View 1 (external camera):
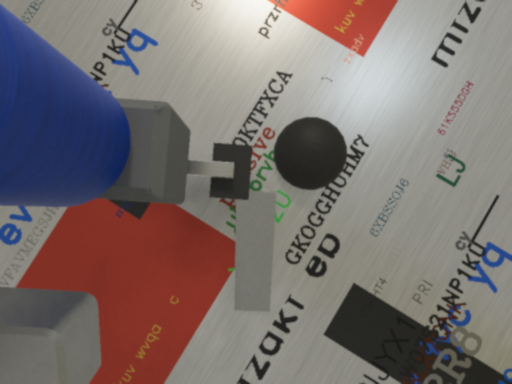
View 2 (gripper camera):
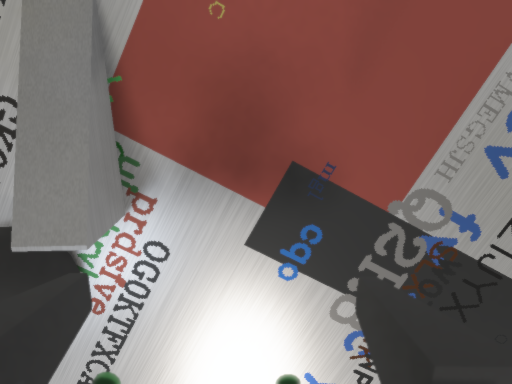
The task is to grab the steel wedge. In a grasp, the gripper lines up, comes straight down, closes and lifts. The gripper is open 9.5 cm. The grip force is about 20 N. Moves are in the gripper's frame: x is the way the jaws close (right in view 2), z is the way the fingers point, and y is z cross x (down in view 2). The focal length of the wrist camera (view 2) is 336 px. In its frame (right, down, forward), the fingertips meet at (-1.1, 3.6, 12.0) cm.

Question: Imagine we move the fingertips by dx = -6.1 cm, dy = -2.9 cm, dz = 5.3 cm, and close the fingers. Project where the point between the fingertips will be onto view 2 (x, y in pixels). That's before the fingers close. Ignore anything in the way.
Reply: (107, 176)

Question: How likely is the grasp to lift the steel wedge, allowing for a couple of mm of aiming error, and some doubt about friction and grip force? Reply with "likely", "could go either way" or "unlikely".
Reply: likely

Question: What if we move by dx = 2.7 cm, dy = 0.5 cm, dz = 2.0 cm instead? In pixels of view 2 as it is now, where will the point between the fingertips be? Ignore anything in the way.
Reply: (293, 275)
